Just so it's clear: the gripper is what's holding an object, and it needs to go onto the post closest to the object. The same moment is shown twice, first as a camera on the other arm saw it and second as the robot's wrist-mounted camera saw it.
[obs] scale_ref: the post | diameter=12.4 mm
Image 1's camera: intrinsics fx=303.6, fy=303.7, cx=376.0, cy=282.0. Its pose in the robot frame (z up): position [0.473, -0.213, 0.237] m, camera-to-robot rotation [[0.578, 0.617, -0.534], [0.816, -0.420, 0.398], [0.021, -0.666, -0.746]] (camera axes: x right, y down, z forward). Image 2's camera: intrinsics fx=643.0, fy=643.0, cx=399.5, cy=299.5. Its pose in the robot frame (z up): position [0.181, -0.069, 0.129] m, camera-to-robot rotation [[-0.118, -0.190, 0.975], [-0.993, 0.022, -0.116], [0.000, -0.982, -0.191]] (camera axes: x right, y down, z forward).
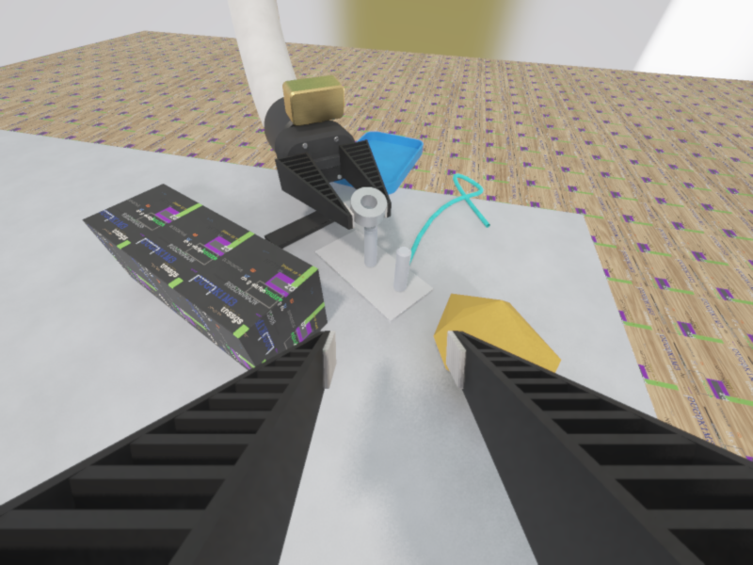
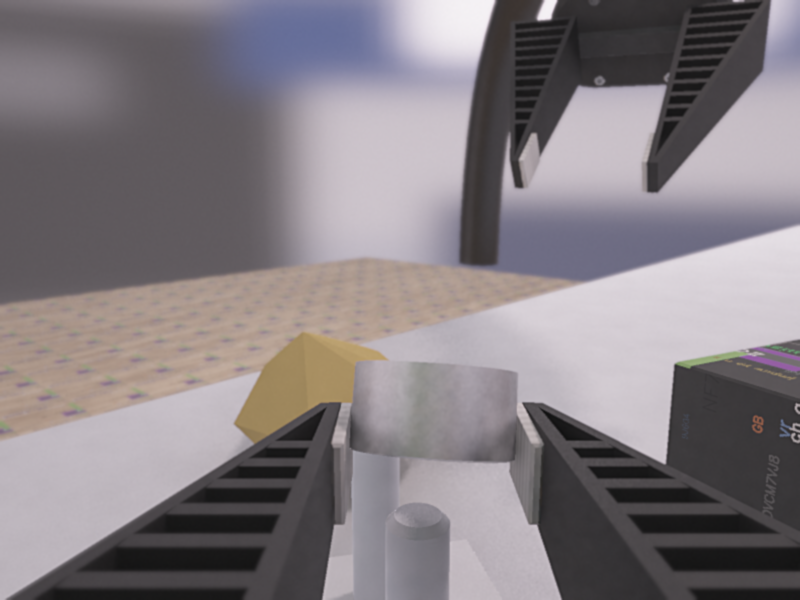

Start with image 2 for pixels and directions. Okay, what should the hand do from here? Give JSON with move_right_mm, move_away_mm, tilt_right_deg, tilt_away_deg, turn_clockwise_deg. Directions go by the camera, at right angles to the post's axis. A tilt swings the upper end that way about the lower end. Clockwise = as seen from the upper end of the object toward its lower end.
{"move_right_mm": -2.4, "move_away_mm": 2.6, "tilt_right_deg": -3, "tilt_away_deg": -20, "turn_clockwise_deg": 0}
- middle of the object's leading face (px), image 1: [367, 212]
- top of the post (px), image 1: [370, 226]
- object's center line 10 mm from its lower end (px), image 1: [368, 205]
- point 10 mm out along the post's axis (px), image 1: [370, 217]
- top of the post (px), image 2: [417, 514]
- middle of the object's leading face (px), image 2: [431, 454]
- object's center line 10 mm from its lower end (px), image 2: [434, 398]
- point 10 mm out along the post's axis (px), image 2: [418, 465]
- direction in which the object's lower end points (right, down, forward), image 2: [-0.07, 0.98, -0.16]
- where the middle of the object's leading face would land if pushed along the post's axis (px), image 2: [430, 522]
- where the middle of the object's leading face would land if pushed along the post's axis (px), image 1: [367, 225]
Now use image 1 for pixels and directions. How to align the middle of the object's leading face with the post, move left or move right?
right
